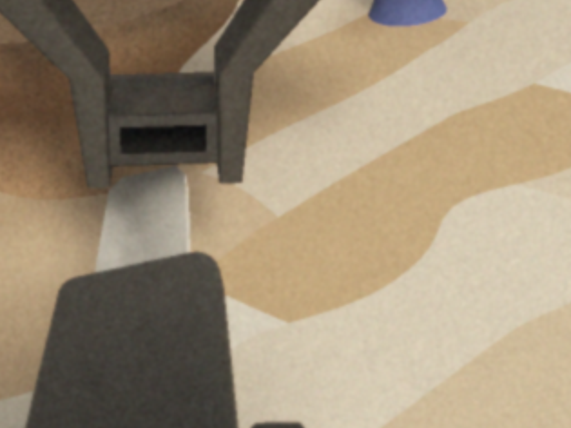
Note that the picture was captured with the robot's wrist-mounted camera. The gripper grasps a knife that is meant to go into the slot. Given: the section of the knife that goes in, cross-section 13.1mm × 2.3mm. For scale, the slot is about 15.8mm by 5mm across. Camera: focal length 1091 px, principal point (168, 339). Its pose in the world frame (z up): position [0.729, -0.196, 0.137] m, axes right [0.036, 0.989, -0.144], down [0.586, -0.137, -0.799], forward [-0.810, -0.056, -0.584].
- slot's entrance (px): (163, 139)
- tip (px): (149, 174)
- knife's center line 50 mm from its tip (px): (141, 287)
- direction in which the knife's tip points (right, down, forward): [0.01, -0.44, 0.90]
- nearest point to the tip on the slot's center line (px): (162, 151)
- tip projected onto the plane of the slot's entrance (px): (150, 161)

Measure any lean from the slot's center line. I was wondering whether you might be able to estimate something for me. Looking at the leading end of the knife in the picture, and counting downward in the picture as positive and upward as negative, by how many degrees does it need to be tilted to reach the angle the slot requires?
+4°

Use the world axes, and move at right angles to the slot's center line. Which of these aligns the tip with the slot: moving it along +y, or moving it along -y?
+y

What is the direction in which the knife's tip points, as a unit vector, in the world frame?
[-0.98, 0.02, -0.18]

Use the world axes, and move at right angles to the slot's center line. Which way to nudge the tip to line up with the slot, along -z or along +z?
+z

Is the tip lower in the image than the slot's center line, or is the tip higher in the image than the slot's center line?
lower

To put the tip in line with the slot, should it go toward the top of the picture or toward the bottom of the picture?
up

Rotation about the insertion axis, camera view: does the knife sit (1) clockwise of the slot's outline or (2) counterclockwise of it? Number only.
2

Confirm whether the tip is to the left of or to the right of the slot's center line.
left

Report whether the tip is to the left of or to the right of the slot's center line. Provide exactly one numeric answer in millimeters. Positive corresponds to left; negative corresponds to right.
2.3

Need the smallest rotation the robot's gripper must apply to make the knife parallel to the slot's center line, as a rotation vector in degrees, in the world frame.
[0, -4, 1]

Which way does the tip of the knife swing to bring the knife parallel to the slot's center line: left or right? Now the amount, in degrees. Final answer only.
0°

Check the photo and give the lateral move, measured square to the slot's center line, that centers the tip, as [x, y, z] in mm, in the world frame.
[-0.9, 2.9, 3.6]
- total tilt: 4°
